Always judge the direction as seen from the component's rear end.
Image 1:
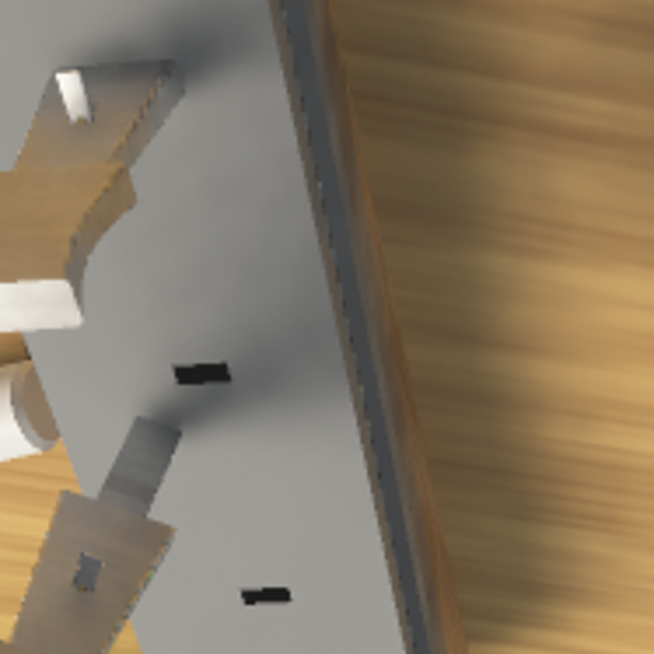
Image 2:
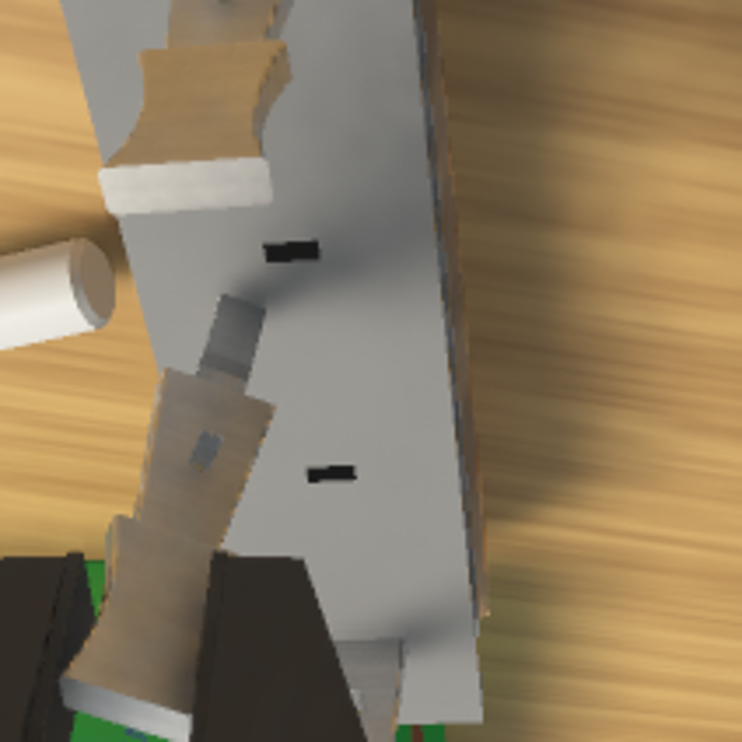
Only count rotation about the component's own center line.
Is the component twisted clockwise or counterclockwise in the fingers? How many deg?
clockwise, 21°

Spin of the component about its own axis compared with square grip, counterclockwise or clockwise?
clockwise
